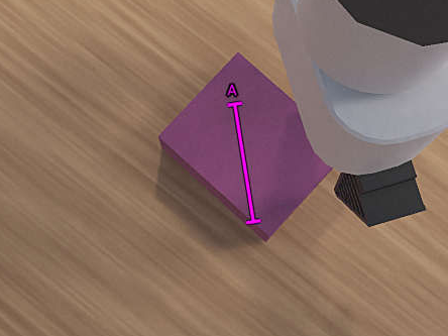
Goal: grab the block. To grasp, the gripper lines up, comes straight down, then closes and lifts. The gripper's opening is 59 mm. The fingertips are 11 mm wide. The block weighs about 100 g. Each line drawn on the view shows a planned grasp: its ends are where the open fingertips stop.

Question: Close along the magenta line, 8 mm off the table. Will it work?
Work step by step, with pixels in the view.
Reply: Open fingertips: (234, 104) and (253, 221)
Way in: a finger hits the block at (245, 85).
Answer: No
